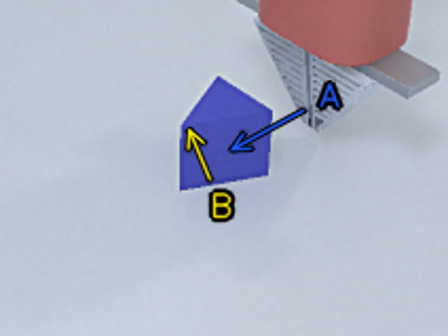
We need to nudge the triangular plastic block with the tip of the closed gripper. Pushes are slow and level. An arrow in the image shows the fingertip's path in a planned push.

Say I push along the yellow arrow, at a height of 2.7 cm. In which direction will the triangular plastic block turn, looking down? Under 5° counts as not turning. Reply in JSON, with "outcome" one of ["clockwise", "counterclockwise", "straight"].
{"outcome": "clockwise"}
